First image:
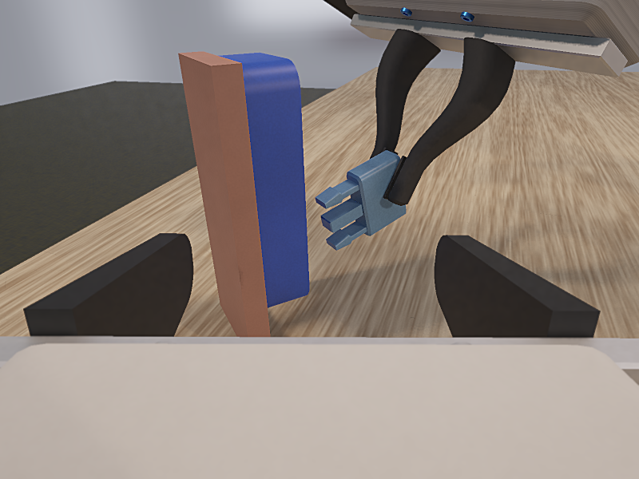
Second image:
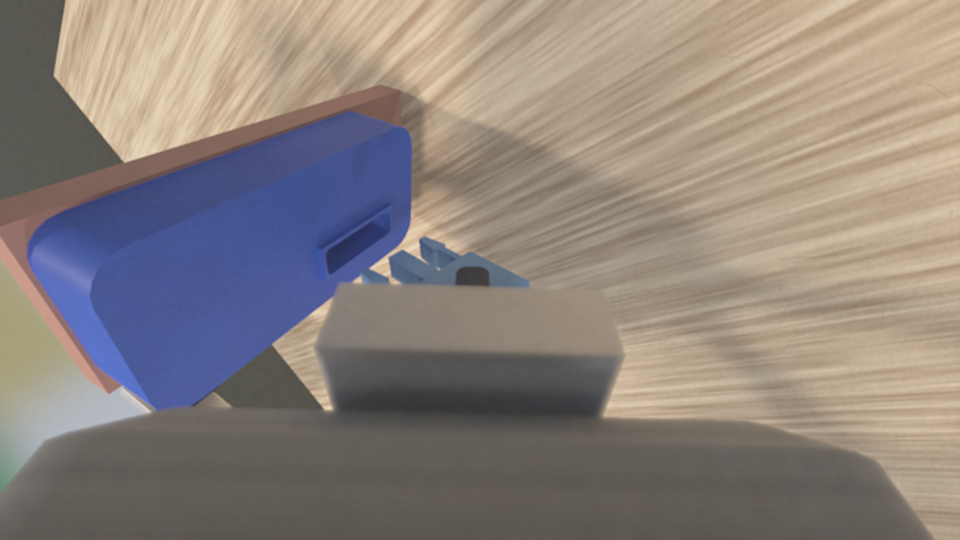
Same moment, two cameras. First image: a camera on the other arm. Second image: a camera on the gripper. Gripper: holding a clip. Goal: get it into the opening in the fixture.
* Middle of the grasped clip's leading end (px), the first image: (326, 224)
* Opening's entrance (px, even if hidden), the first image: (295, 225)
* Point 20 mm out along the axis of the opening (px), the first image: (336, 215)
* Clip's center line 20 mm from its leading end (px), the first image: (361, 203)
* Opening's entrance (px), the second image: (361, 240)
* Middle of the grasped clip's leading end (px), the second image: (395, 262)
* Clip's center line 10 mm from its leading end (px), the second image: (416, 275)
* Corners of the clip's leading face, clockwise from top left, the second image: (359, 271), (425, 235), (427, 254), (364, 291)
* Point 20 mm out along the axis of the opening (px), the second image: (413, 263)
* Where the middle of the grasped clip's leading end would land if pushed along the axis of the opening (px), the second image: (364, 248)
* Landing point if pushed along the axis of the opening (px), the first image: (299, 231)
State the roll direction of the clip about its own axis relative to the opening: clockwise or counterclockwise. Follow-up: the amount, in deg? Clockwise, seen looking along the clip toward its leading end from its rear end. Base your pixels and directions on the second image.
3 deg counterclockwise
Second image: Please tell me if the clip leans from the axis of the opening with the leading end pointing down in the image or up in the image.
Up
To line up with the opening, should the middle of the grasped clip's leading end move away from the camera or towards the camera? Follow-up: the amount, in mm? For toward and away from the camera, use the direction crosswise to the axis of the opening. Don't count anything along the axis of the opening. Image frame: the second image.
3.5 mm towards
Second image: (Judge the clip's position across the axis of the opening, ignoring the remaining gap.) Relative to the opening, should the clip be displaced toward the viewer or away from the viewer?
Toward the viewer
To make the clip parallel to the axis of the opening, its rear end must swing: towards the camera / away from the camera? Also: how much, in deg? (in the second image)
14 deg away
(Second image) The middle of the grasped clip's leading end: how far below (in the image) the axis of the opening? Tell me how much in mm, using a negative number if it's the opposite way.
2.0
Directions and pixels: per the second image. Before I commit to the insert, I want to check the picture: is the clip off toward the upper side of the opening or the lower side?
It's off toward the lower side in the picture.
